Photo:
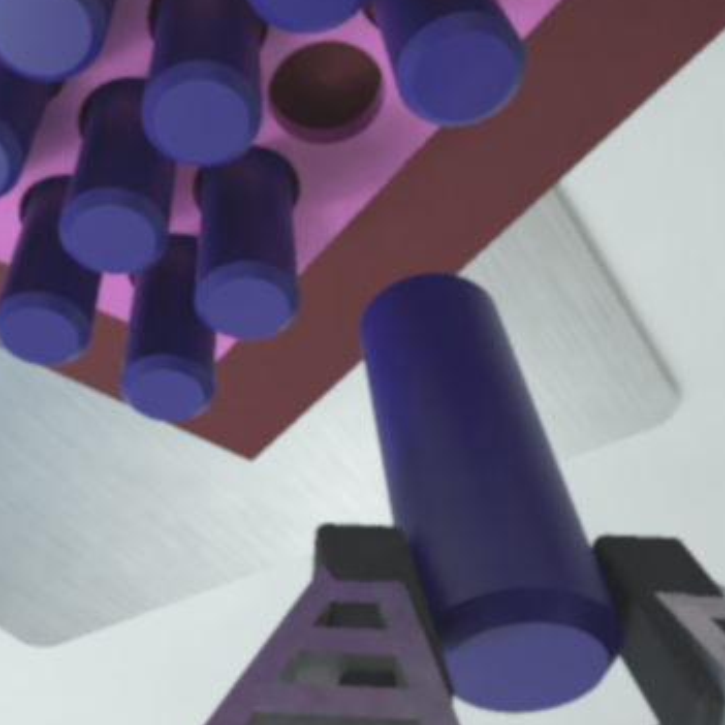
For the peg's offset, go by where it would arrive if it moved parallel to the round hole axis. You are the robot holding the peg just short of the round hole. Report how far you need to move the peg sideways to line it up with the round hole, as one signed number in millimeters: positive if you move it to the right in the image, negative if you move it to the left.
-8.0 mm

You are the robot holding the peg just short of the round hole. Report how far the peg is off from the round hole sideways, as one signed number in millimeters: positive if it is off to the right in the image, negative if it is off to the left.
+8.0 mm

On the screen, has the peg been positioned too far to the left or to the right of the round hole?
It has been positioned too far to the right.

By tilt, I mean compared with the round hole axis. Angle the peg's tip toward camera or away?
toward

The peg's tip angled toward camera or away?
away

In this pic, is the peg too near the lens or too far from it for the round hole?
Too far

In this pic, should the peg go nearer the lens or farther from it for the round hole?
Nearer
